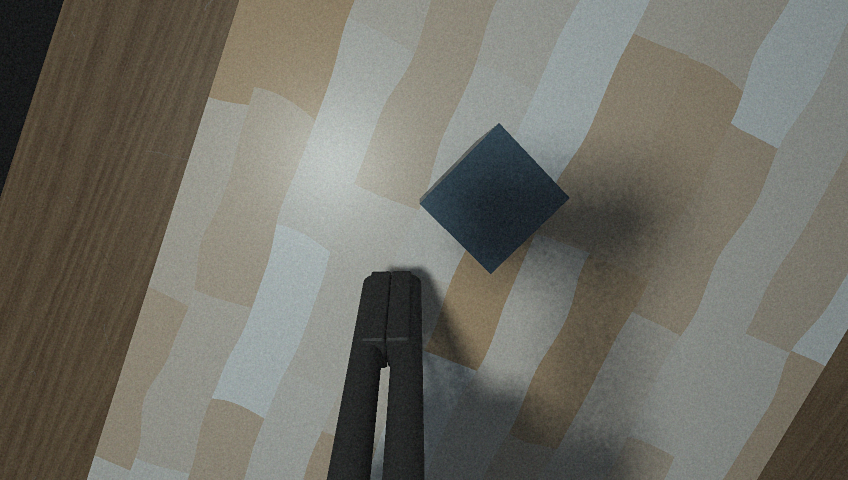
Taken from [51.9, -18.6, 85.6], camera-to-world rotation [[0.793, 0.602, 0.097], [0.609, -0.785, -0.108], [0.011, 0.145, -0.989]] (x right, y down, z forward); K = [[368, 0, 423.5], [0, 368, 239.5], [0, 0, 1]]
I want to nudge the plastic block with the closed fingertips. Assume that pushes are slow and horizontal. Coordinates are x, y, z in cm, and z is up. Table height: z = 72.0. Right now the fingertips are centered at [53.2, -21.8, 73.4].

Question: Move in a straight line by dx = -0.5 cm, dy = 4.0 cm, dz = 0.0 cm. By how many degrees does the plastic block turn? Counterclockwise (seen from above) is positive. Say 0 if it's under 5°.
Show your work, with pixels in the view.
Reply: The push goes from [392, 284] to [452, 181].
In the view, it goes mostly up.
The center of mass is at [482, 198].
The push's line passes left of the center of mass.
Pushing up, left of the center of mass, turns it clockwise.
Answer: -27

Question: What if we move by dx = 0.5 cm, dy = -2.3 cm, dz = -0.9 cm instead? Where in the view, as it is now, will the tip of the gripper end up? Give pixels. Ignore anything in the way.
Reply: [367, 334]
